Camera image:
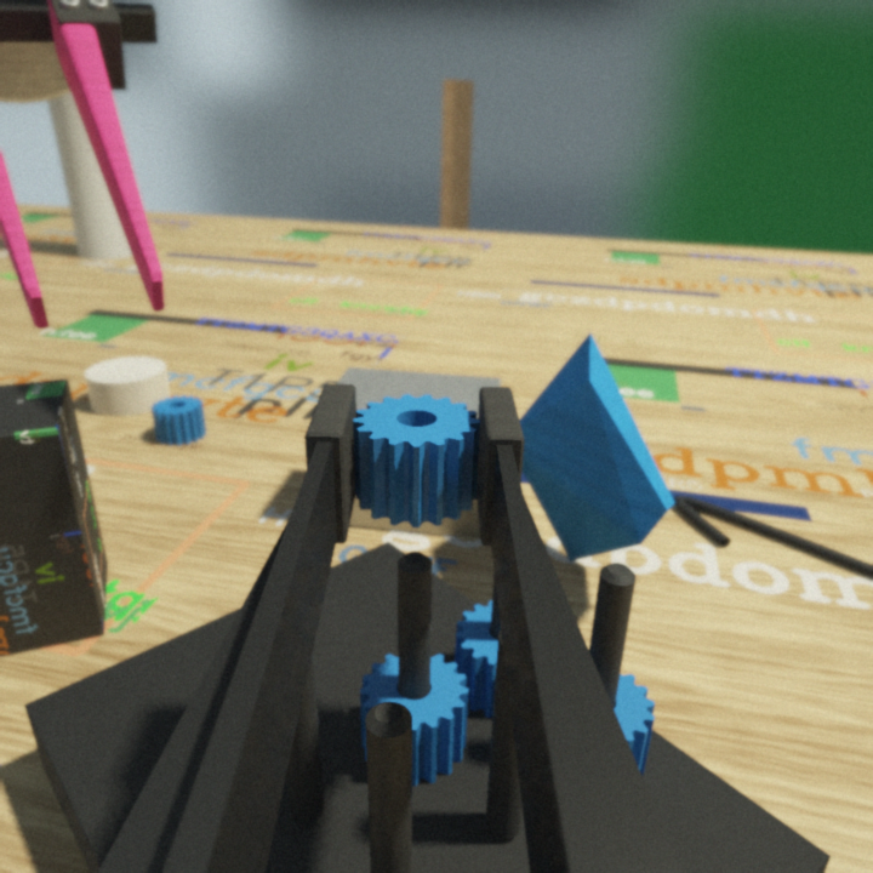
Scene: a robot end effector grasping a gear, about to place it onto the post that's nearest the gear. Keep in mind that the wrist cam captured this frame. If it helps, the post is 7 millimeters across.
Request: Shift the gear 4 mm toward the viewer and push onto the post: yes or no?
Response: Yes. It's already straight, so go ahead.

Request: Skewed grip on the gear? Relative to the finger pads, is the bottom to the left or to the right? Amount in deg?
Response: 0°

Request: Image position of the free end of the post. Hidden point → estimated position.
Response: [415, 557]

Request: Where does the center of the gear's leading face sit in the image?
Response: [416, 495]

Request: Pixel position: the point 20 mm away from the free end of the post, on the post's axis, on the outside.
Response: [415, 467]

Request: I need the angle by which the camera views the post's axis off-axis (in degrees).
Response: 55°

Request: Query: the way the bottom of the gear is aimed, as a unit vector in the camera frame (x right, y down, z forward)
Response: [-0.02, 0.90, 0.43]

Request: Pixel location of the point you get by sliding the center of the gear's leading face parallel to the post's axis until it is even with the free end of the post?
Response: [415, 545]

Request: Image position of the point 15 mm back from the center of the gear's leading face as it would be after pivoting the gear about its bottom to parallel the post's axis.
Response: [416, 425]

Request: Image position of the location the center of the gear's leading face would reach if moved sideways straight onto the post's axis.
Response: [415, 505]
